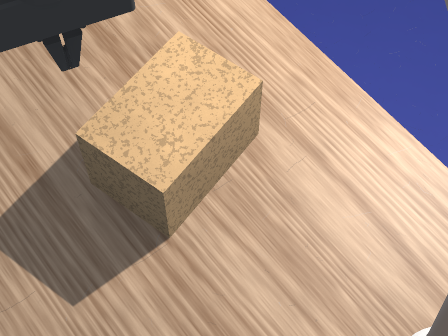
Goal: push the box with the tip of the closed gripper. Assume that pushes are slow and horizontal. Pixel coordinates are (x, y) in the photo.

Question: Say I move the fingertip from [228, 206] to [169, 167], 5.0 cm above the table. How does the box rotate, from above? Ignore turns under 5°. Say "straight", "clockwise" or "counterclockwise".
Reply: clockwise
